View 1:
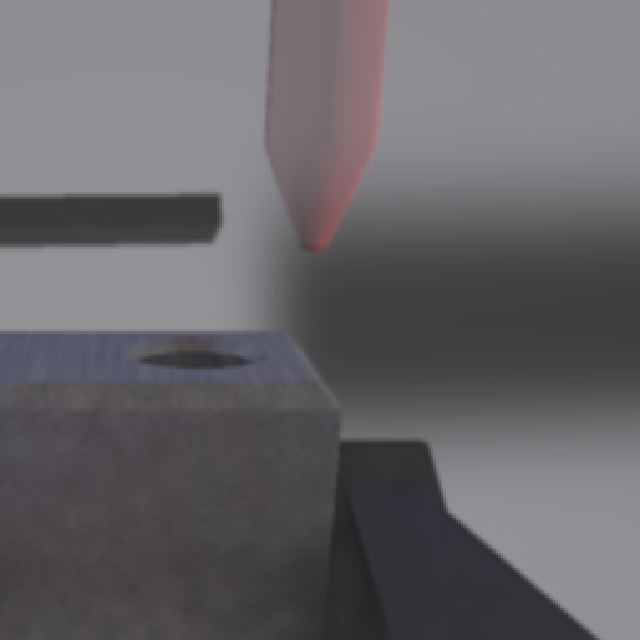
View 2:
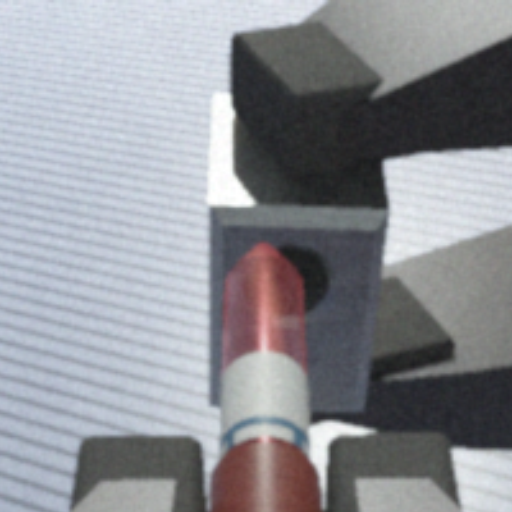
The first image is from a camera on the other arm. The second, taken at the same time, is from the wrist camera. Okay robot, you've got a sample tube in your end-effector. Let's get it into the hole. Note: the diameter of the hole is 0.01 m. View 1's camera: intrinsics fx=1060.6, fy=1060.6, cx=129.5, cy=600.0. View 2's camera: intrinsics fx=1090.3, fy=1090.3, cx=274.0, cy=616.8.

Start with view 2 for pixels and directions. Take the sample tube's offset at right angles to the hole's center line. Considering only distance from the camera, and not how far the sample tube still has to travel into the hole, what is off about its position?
It is too close to the camera
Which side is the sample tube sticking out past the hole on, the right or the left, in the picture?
left
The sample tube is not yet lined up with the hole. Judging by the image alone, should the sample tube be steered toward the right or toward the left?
Toward the right
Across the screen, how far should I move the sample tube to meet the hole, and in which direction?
3.2 mm to the right
